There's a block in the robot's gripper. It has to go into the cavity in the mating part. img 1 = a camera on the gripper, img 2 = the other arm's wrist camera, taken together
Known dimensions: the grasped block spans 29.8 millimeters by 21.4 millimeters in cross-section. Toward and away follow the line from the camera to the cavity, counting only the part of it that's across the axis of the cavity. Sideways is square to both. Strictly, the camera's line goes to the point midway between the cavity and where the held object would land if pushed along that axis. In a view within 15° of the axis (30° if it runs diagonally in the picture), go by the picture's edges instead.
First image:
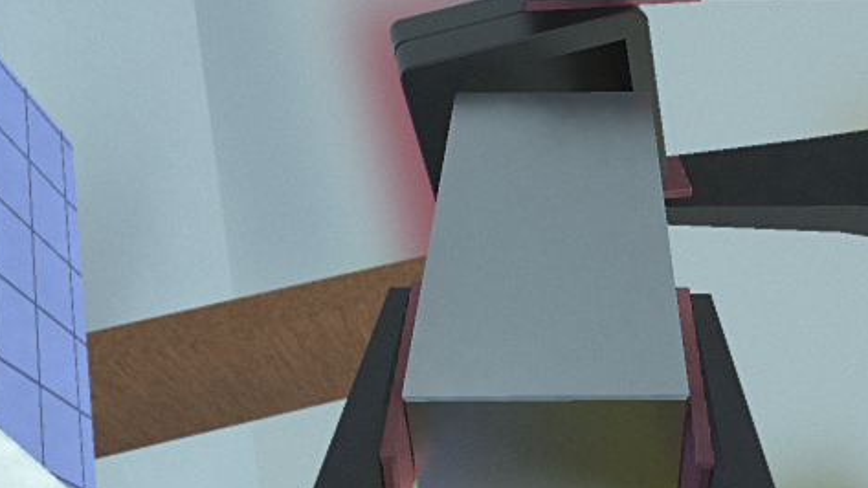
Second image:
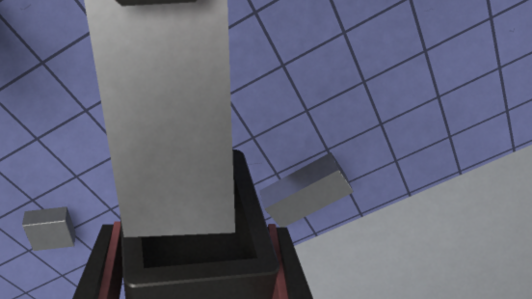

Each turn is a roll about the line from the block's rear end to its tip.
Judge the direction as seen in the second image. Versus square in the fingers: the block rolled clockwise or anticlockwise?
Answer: Anticlockwise
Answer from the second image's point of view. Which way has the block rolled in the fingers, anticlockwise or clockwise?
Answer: Anticlockwise
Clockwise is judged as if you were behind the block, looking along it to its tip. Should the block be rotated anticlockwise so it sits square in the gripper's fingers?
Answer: No
